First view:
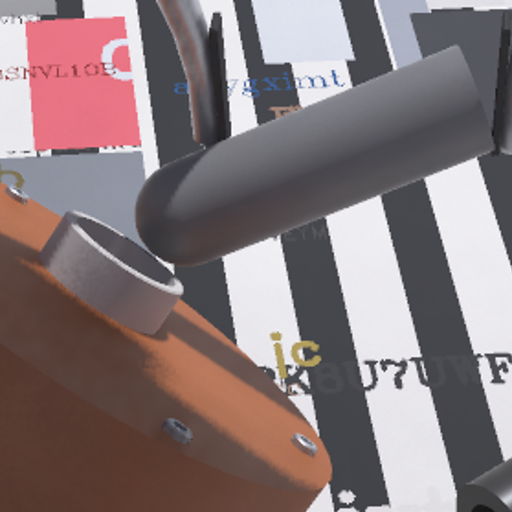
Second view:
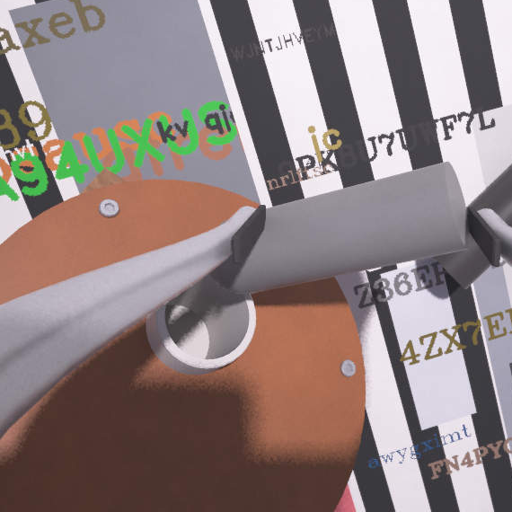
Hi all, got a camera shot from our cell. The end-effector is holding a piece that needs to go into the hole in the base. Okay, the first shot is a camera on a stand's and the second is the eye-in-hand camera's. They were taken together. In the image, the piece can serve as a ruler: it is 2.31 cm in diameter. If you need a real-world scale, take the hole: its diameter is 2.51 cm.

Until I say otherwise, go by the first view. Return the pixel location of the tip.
(139, 232)
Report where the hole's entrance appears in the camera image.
(125, 251)
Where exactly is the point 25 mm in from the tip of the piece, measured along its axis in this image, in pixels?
(246, 189)
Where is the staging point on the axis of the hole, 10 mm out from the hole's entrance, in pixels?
(152, 211)
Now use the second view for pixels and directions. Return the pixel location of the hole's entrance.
(208, 315)
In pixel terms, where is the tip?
(213, 261)
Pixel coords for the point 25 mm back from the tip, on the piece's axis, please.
(285, 244)
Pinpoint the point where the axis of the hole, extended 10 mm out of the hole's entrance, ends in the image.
(221, 306)
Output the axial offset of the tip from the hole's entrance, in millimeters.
2.2
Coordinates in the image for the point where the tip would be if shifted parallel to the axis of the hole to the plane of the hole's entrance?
(210, 264)
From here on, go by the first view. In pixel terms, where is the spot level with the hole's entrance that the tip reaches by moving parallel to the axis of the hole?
(133, 240)
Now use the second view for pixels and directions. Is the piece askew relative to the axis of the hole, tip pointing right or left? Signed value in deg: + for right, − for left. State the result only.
-33.8
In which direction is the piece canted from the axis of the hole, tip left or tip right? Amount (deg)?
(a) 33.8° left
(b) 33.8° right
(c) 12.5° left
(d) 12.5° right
a
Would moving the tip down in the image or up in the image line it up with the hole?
Down
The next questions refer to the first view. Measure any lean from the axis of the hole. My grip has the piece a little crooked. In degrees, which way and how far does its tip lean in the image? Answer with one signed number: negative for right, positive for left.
33.9°
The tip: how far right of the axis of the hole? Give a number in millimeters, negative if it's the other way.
0.2
